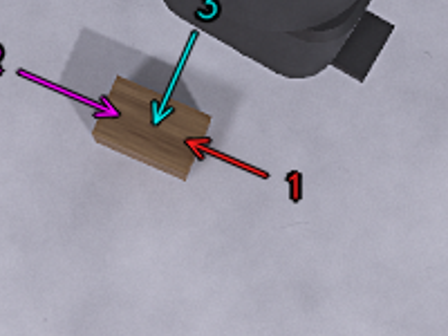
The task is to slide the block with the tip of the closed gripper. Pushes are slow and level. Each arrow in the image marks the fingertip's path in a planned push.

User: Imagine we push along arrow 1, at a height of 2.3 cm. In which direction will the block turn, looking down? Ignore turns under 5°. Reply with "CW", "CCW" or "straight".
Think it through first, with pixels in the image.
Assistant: The push goes from (265, 175) to (188, 141).
In the image, it goes mostly left.
The center of mass is at (152, 129).
The push's line passes through the center of mass.
Pushing left, through the center of mass, slides it with almost no turn.
Answer: straight
